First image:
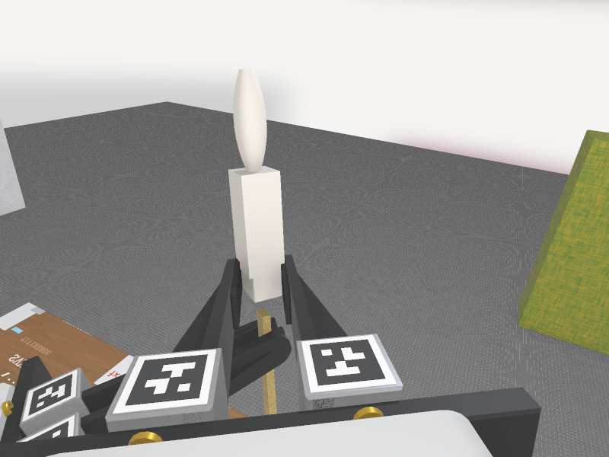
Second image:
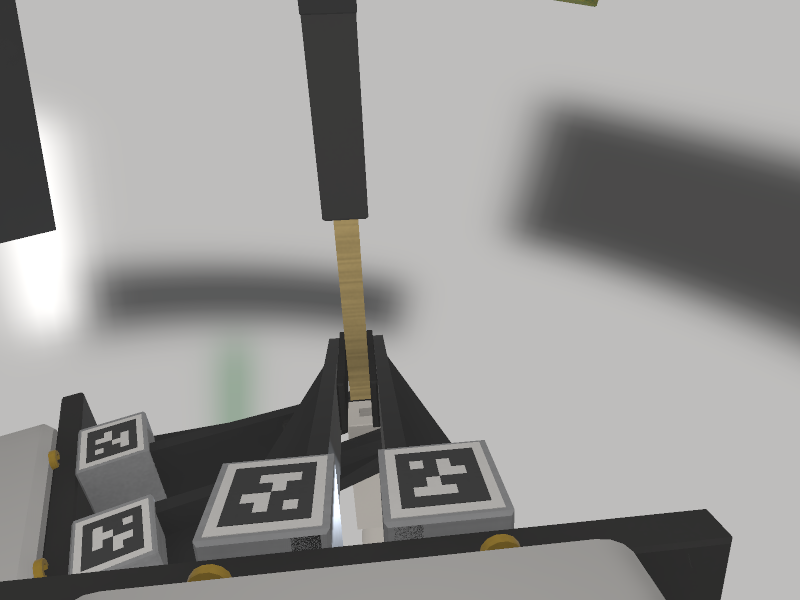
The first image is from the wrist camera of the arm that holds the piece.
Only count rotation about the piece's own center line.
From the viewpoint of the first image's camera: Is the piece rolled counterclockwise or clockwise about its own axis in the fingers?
Counterclockwise
